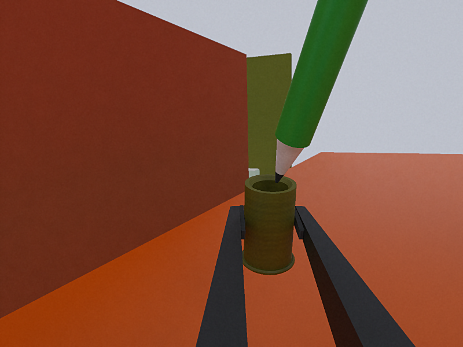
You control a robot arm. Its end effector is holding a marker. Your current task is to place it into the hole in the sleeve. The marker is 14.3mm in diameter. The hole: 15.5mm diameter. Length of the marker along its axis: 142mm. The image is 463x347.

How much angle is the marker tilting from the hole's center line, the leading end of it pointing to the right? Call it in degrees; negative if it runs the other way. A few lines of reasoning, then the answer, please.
Leading end at (276, 181)
50 mm back along its center line: (316, 70)
If it were straight, that would be at (282, 58)
The difference has a component of 33.1 px to the right
At about 2.83 px/mm, that's 33.1 / 2.83 = 11.7 mm
Its tail end leans asin(11.7 / 50) = 14° that way, so its leading end points to the left
So: -14
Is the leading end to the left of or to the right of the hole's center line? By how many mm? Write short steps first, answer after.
Leading end at (276, 181), hole at (270, 183)
Gap along the axis ≈ 1.1 mm
Pushed straight in, it lands at (276, 184)
Its miss has a component of 6.0 px to the right
Scale that way ≈ 2.35 px/mm
Offset = 6.0 / 2.35 = 2.6 mm
So: Right, 2.6 mm
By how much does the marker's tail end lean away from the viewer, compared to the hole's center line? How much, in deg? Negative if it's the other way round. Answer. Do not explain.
-16
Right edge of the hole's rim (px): (288, 184)
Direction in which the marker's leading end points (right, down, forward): [-0.20, 0.77, 0.60]
